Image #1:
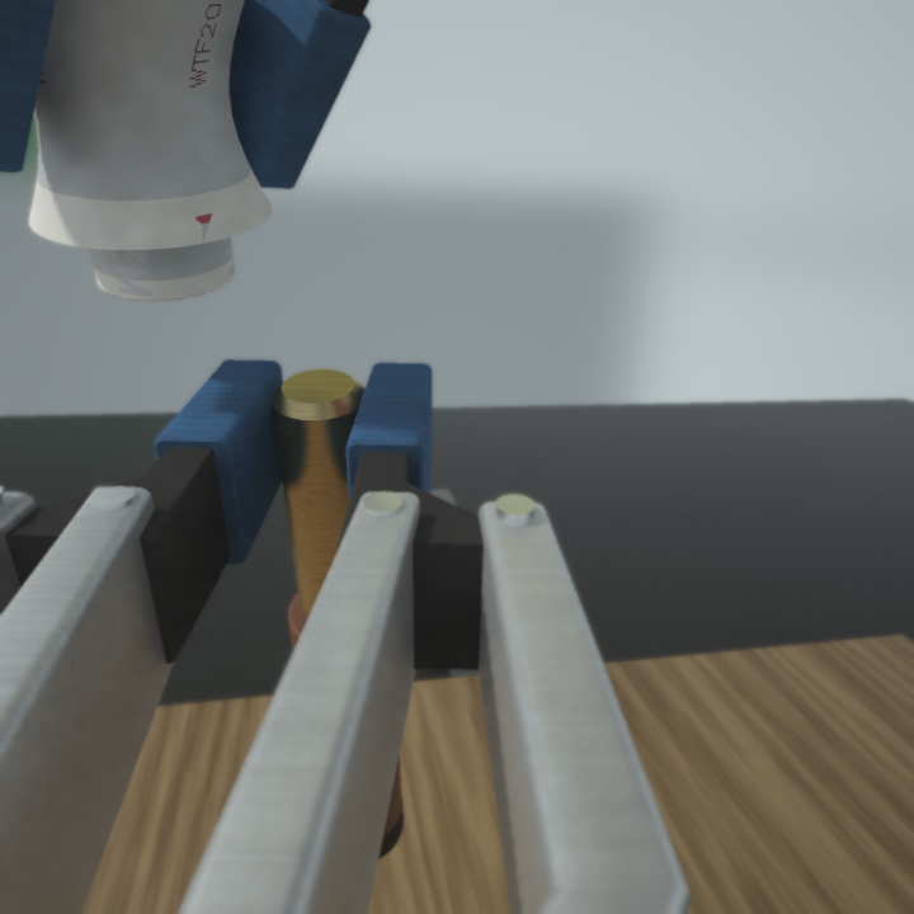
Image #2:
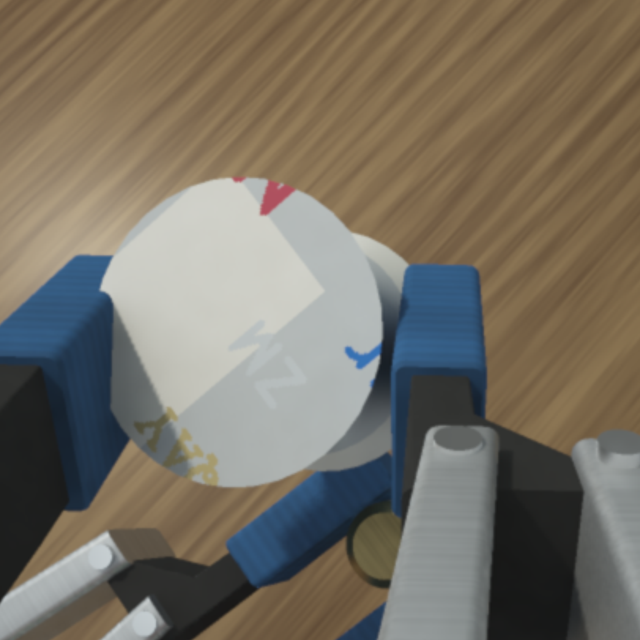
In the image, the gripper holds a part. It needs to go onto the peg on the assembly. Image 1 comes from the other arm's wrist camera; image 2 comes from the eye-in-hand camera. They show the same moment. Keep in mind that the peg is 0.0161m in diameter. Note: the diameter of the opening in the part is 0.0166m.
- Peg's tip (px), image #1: (318, 385)
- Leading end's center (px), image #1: (168, 275)
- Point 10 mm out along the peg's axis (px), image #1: (312, 330)
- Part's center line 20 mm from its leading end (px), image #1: (145, 158)
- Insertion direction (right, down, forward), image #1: [-0.02, 0.83, 0.56]
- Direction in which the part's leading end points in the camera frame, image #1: [-0.04, 0.82, 0.57]
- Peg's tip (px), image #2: (384, 546)
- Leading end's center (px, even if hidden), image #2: (346, 355)
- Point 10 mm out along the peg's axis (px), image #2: (368, 552)
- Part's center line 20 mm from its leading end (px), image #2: (304, 346)
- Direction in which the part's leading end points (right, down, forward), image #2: [0.20, 0.02, 0.98]
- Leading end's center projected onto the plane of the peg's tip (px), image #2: (366, 361)
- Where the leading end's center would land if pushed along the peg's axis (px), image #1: (181, 337)
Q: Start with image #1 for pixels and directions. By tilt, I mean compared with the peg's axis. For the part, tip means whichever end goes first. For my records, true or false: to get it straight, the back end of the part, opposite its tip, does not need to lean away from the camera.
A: False
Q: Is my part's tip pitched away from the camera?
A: Yes.
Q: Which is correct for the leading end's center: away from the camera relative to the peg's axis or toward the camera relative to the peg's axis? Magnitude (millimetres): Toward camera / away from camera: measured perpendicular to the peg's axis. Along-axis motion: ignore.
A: 26 mm away
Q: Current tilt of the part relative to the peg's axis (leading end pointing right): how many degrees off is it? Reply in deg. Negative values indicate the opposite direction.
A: -1.1
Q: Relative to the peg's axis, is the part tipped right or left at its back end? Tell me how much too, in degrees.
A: 1.1° right
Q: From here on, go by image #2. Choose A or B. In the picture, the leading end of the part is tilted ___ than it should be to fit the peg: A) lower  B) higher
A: B
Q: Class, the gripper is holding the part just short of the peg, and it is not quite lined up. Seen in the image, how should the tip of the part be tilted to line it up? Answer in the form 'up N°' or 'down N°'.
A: down 2.1°
